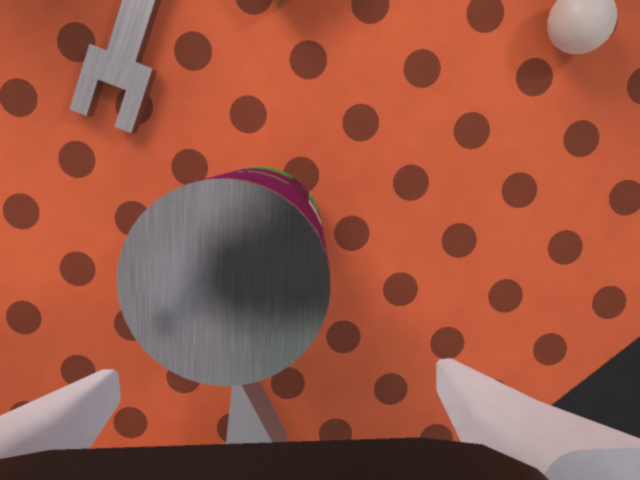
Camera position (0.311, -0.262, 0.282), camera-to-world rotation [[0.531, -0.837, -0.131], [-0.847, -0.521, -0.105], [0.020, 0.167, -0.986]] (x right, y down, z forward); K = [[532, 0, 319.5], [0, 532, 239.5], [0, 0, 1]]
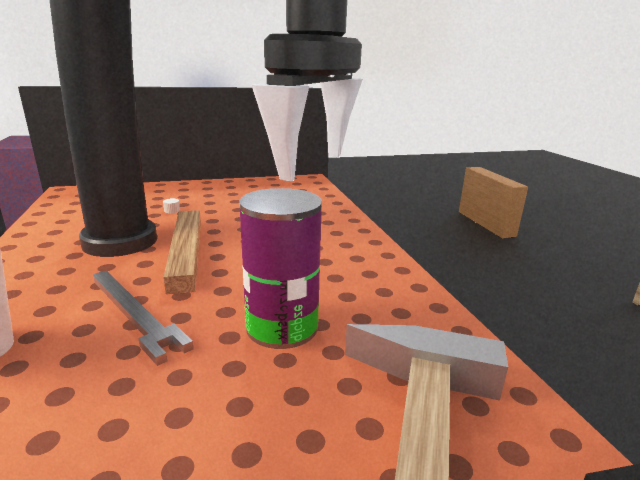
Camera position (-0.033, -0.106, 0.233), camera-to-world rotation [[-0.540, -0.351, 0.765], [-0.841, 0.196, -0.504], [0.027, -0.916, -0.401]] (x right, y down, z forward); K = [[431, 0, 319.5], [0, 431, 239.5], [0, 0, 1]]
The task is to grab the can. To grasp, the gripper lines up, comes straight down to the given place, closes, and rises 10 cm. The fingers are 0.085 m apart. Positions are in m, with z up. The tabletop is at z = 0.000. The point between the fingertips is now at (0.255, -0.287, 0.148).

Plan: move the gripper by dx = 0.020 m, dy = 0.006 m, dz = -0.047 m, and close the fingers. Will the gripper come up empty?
Yes

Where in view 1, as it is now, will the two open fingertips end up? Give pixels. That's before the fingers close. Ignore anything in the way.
(180, 272) and (423, 264)
